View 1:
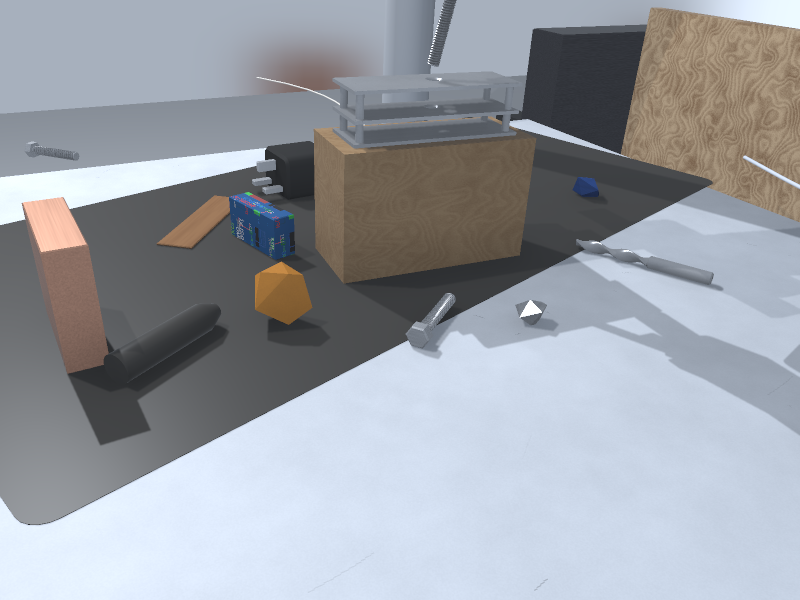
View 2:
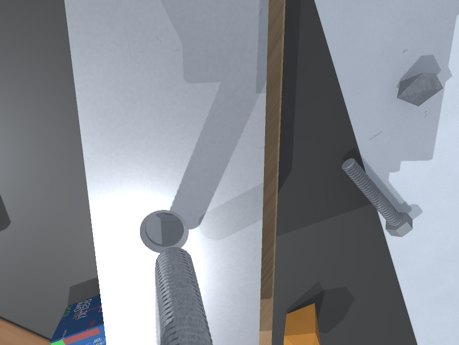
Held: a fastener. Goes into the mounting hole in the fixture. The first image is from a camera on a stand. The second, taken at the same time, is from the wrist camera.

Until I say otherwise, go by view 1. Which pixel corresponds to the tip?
[433, 64]
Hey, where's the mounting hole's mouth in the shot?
[433, 79]
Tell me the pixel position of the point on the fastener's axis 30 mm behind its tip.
[446, 15]
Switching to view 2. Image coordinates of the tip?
[173, 264]
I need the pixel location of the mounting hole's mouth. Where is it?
[164, 232]
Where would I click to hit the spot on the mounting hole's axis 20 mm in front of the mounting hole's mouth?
[154, 283]
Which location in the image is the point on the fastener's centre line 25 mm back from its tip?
[181, 326]
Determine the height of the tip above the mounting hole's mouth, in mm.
9 mm
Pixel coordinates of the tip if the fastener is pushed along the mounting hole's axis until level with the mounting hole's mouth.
[176, 242]
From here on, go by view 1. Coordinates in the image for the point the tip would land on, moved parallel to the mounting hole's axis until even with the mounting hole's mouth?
[432, 80]
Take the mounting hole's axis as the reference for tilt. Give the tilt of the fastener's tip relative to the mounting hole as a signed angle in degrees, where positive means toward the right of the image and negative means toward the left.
-12°
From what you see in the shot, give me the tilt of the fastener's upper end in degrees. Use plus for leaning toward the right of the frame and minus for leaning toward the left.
12°
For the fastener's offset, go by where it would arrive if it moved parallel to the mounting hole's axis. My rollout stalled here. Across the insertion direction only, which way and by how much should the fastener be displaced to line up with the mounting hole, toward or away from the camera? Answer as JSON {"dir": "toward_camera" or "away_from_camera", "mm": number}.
{"dir": "away_from_camera", "mm": 4}
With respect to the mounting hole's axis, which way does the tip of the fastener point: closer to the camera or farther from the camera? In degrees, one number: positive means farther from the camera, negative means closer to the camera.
2
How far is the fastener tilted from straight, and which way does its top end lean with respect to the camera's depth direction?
2 degrees, top end toward the camera
